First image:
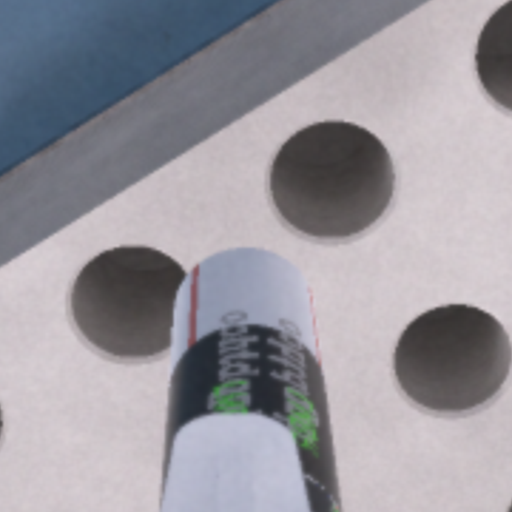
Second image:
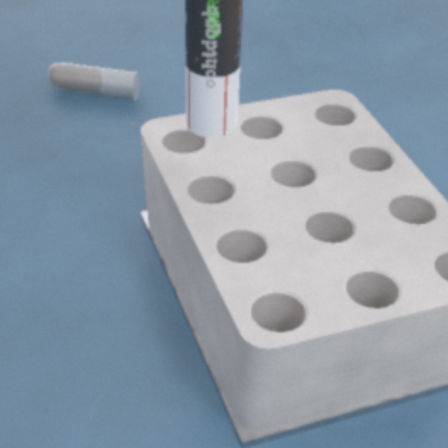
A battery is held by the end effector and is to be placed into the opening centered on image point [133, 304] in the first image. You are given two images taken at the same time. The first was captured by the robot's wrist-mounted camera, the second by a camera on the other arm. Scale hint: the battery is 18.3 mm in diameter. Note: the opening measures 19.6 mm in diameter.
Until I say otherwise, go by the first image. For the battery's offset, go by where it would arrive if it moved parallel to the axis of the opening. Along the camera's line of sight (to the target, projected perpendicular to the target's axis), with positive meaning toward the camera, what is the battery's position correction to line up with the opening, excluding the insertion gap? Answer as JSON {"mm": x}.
{"mm": -17.9}
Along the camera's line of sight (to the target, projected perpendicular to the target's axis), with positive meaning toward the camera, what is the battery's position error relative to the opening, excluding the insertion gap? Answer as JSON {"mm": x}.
{"mm": 17.9}
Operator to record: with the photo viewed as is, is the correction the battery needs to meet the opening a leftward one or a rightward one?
Leftward
